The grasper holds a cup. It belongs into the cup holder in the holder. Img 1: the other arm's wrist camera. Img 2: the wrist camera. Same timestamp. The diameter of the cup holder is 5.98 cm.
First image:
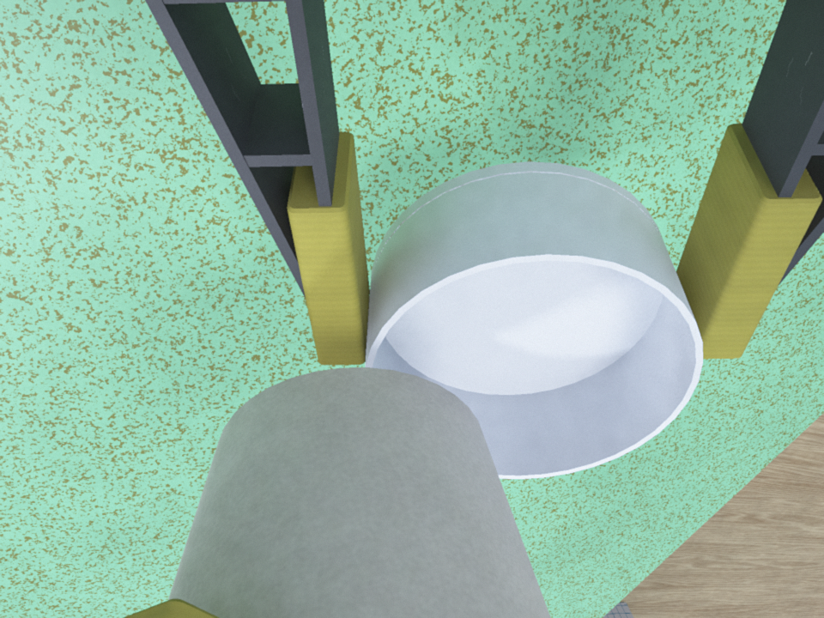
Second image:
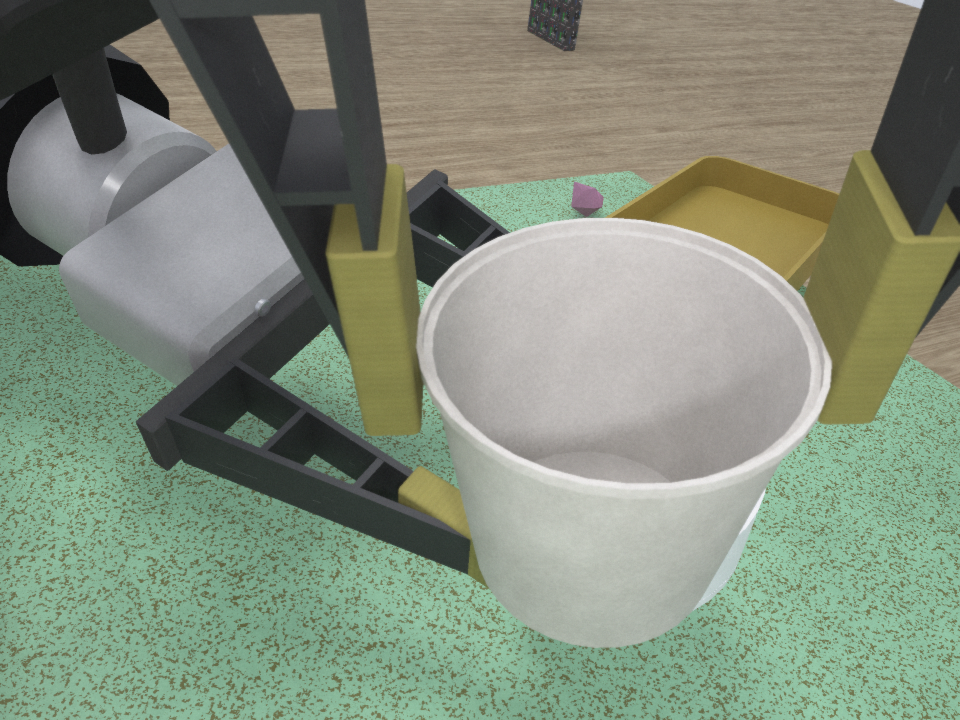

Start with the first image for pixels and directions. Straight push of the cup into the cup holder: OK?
Not yet. Swing the cup's back end 4.8° to the left, pivoting on its leading end. Move the cup 33.2 mm to the right and 5.6 mm nearer to the camera. Then push it straight in.
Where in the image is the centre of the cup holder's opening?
(531,384)
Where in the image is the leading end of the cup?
(353,460)
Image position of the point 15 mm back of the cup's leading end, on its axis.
(355,533)
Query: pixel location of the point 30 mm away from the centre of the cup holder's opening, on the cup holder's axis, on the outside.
(553,529)
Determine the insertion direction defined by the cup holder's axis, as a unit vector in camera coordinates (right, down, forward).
[0.00, -0.69, 0.72]
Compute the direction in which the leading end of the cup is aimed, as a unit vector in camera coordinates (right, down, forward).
[-0.09, -0.66, 0.75]
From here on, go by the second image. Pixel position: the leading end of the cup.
(592,539)
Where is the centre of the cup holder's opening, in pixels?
(633,450)
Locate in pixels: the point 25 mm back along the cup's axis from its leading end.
(602,459)
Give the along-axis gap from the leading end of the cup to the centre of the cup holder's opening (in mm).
11.9
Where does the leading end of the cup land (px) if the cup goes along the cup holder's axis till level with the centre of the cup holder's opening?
(588,568)
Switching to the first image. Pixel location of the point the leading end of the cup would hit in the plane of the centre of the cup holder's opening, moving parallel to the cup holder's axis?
(356,409)
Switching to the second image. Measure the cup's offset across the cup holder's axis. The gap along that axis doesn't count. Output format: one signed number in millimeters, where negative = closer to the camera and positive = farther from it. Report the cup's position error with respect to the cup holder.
-33.2
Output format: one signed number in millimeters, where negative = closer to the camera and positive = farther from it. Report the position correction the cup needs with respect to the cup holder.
33.2
